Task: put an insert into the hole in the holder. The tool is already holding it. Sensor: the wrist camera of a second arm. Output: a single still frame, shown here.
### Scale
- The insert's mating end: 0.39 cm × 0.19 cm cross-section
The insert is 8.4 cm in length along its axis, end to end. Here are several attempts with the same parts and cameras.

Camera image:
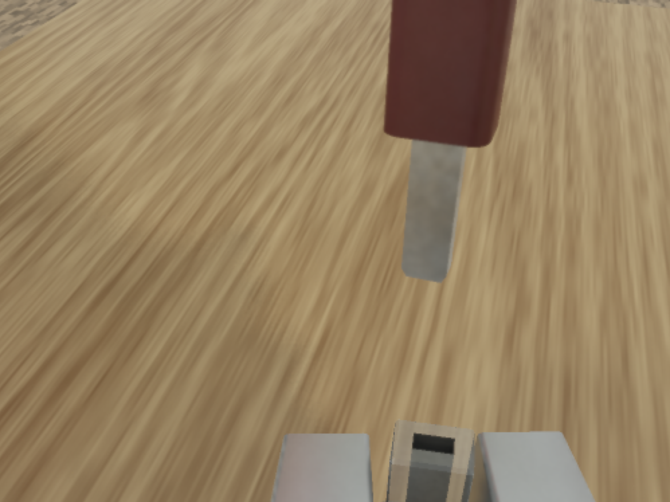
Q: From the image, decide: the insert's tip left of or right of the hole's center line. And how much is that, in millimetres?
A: Left, 3 mm
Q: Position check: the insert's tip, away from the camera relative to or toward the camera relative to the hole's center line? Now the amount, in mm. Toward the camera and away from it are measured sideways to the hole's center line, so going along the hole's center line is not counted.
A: Away, 2 mm
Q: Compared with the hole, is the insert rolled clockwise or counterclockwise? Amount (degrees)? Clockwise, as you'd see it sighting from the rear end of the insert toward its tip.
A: Clockwise, 9 degrees
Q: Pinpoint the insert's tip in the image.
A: [425, 275]
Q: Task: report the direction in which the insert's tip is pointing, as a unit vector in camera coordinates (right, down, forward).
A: [-0.01, 0.80, 0.60]

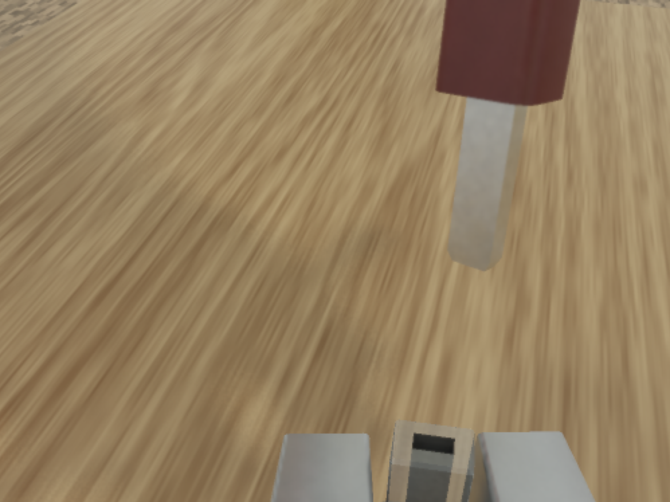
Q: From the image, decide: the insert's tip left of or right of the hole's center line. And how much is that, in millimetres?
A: Right, 1 mm
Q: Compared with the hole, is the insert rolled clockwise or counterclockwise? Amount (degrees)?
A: Clockwise, 32 degrees
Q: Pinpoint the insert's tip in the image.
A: [472, 263]
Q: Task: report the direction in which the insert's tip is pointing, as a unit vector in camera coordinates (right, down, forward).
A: [-0.04, 0.88, 0.47]

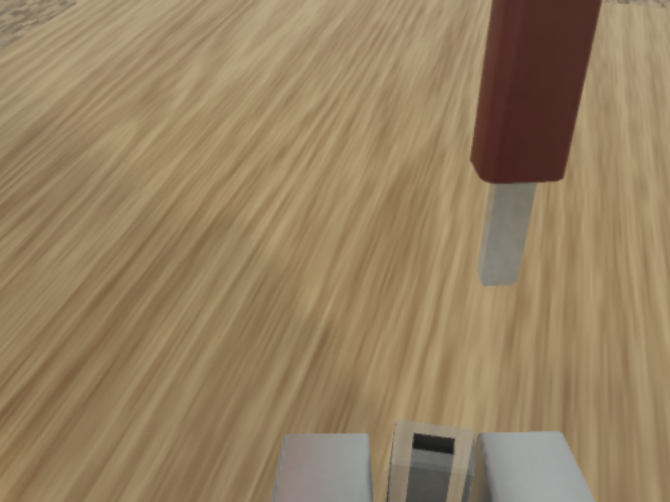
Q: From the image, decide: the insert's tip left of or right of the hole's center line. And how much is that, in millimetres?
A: Right, 4 mm
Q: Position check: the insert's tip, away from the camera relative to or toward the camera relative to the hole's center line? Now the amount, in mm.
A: Away, 15 mm
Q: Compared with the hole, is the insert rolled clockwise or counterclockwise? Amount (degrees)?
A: Counterclockwise, 15 degrees
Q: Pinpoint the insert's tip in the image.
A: [495, 281]
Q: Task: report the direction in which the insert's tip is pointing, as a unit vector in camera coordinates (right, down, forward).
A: [0.01, 0.78, 0.62]

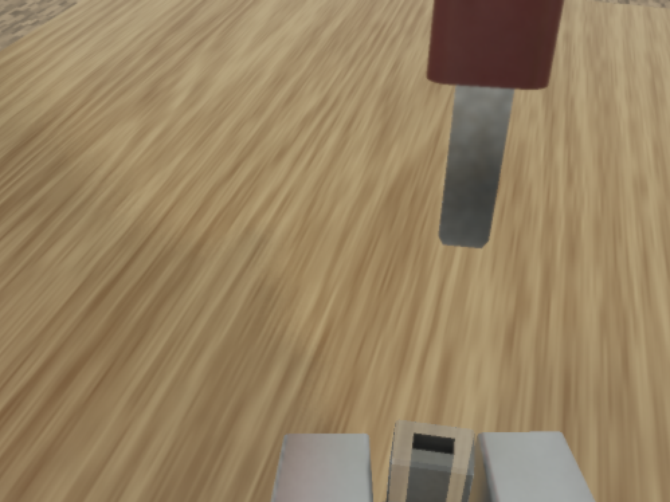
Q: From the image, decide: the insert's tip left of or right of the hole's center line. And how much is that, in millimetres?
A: 0 mm
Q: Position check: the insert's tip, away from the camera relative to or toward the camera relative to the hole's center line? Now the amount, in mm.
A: 0 mm
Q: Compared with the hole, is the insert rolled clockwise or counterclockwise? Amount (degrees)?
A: 0 degrees
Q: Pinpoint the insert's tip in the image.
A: [462, 242]
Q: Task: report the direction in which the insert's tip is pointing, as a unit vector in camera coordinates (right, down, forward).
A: [-0.01, 0.80, 0.60]

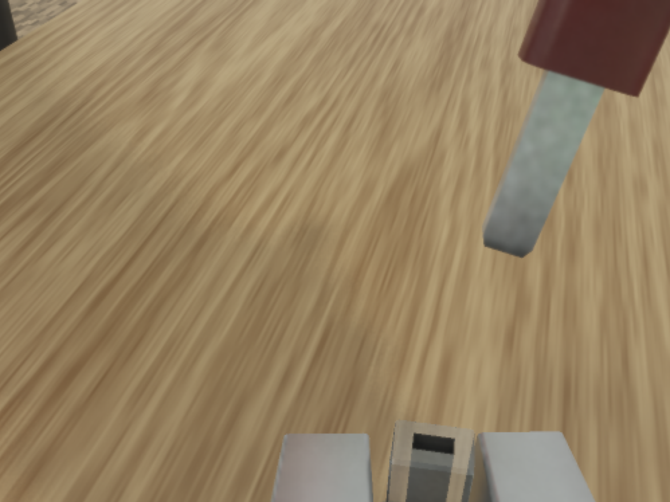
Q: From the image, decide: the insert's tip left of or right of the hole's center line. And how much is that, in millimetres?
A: Right, 3 mm
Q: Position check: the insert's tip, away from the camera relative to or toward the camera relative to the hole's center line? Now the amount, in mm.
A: Toward, 1 mm
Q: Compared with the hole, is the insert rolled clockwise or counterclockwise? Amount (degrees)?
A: 0 degrees
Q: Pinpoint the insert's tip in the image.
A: [502, 248]
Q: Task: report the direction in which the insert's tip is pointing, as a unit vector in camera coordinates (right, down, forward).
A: [-0.26, 0.84, 0.48]
